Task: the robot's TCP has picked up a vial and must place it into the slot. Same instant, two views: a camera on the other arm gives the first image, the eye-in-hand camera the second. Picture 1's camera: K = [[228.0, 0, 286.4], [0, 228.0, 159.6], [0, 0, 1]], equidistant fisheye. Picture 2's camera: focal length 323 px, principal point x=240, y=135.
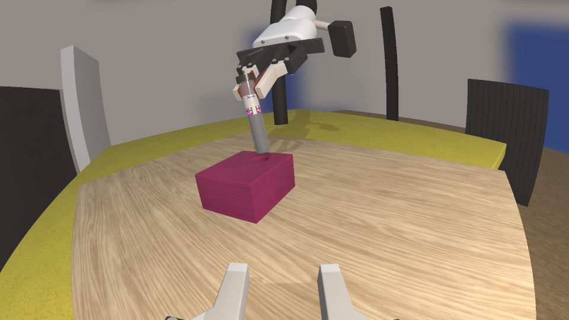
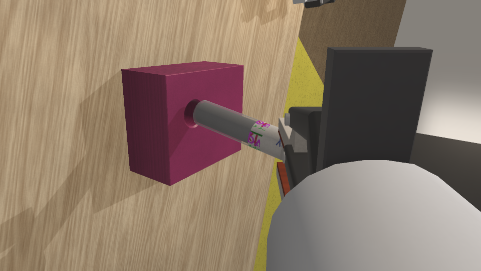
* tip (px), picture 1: x=263, y=151
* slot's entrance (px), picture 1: x=260, y=158
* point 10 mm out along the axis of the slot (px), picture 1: x=259, y=149
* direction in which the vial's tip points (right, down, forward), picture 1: [0.22, 0.94, 0.25]
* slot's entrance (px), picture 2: x=194, y=113
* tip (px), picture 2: x=200, y=111
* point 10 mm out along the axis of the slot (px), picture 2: x=206, y=116
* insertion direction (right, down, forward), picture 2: [-0.83, -0.20, 0.52]
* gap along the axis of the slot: 7.4 mm
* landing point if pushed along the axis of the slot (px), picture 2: x=191, y=110
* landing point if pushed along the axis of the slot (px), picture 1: x=264, y=158

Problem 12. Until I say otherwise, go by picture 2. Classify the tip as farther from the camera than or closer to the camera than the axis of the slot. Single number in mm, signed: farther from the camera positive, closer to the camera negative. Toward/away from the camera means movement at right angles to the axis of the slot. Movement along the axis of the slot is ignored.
-3.2

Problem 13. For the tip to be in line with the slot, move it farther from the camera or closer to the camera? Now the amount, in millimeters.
3.2 mm farther

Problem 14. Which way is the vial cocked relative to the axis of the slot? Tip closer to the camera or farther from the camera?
closer

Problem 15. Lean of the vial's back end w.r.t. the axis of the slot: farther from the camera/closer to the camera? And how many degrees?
3° farther

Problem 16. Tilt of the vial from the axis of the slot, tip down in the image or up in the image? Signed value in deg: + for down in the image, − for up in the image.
-8
